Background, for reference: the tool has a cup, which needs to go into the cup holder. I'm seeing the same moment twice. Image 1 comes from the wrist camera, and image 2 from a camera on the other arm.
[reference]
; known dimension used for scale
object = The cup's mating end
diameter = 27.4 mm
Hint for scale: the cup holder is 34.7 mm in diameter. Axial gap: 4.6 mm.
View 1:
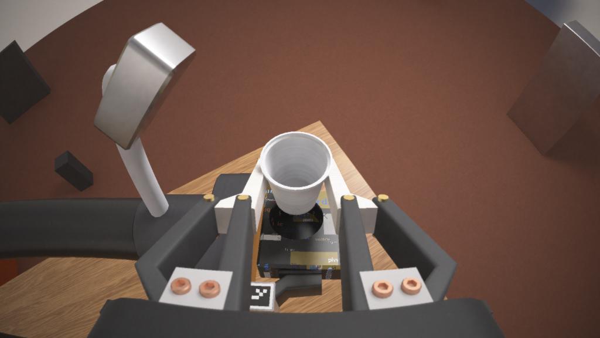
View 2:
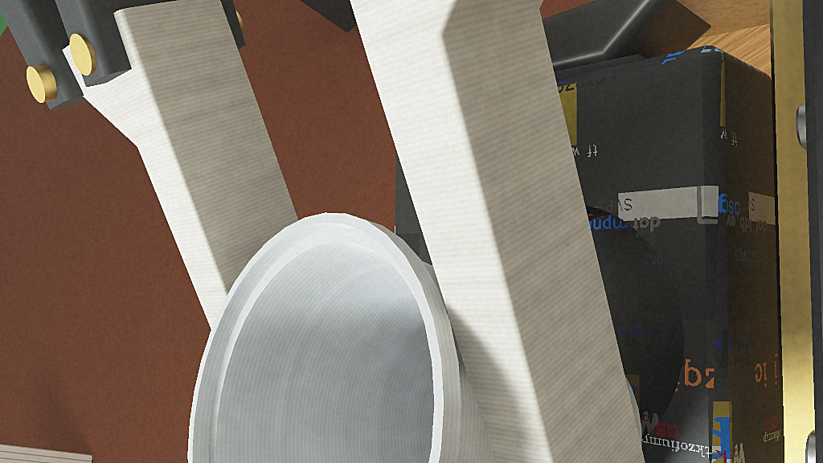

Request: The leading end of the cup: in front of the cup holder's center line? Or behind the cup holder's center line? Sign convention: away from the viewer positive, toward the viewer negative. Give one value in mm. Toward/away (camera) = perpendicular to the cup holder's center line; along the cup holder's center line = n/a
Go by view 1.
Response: 13.0
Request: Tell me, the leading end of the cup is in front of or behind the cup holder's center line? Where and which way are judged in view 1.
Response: Behind
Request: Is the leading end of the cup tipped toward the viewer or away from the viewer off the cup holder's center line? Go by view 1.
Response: Away
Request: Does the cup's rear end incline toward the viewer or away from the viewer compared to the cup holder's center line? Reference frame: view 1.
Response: Toward
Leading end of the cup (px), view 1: (296, 196)
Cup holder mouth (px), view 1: (296, 216)
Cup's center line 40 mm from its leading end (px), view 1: (296, 158)
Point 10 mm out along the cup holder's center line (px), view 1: (296, 206)
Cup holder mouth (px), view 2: (562, 330)
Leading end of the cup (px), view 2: (546, 432)
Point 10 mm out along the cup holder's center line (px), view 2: (517, 333)
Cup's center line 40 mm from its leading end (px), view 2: (293, 414)
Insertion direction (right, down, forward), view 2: [0.72, 0.06, 0.69]
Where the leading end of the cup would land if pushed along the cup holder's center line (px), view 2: (566, 427)
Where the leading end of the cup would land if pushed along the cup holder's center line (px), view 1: (296, 200)
